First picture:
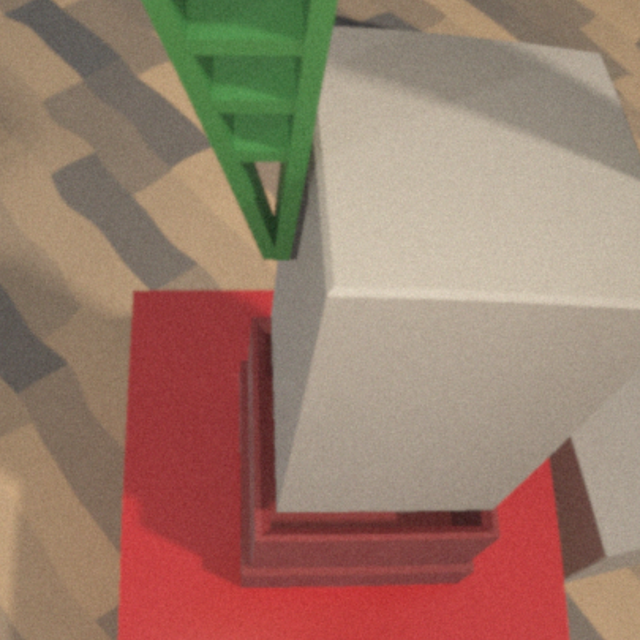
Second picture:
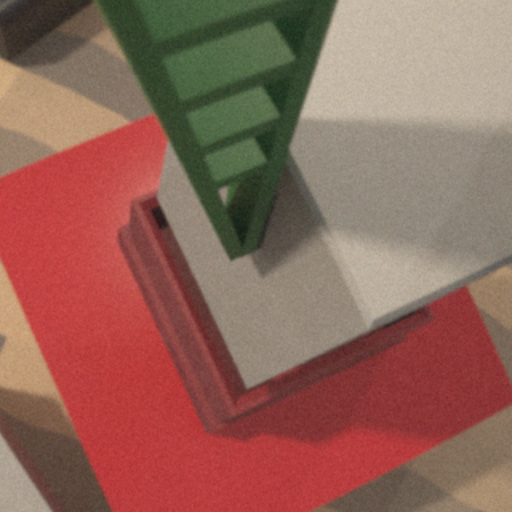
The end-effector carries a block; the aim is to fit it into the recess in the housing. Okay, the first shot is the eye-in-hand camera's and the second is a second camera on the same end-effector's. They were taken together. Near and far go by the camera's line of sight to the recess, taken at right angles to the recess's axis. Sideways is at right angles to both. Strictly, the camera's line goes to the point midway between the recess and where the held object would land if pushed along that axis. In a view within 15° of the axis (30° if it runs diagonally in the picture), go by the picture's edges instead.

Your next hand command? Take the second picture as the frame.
It's lined up and straight, so slide it straight in.
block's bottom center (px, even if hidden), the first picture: (379, 410)
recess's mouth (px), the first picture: (373, 422)
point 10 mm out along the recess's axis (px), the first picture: (381, 405)
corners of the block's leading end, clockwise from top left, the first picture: (274, 319), (464, 323), (487, 507), (280, 509)
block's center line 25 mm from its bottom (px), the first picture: (402, 358)
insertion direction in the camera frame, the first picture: [0.00, 0.36, 0.93]
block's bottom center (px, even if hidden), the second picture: (294, 251)
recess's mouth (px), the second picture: (287, 259)
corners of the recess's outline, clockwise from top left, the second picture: (150, 206), (329, 134), (418, 312), (239, 397)
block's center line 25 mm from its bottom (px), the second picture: (323, 220)
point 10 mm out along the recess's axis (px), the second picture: (297, 248)
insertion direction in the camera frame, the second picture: [-0.06, 0.10, 0.99]
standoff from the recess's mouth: 7.4 mm
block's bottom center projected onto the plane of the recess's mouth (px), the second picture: (287, 259)
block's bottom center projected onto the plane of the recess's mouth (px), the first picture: (373, 423)

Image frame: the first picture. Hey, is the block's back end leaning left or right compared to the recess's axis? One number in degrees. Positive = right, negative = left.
0
